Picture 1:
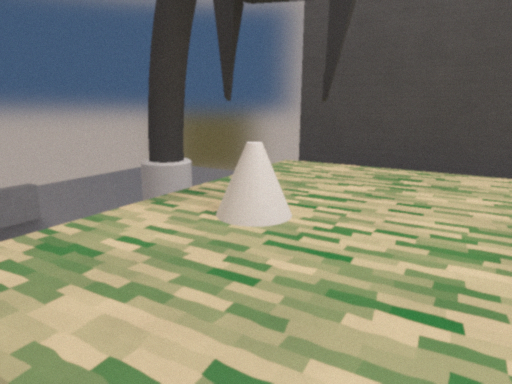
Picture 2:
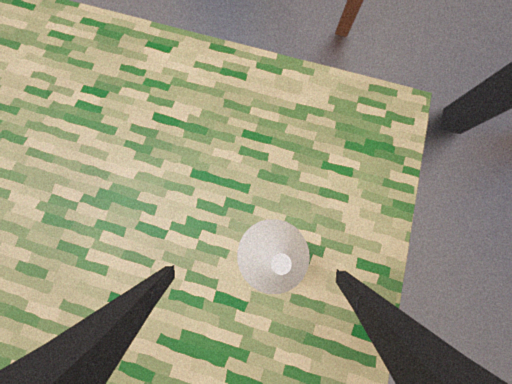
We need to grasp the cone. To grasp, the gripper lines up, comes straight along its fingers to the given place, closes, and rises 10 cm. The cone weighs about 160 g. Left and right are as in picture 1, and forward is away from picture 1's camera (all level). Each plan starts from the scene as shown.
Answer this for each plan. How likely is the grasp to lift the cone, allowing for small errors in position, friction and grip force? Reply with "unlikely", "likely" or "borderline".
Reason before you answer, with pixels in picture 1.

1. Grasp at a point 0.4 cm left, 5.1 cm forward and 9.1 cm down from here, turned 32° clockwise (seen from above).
Open fingertips: (241, 171) and (297, 183)
Their height above the table: 3.3 cm
Way in: clear.
Between the pads: nothing. They close 1.7 cm to the side of it.
Answer: unlikely

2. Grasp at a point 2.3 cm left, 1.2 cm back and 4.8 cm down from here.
Open fingertips: (207, 146) and (298, 149)
Their height above the table: 7.6 cm
Way in: clear.
Between the pads: nothing. They close 0.2 cm to the side of it.
Answer: unlikely
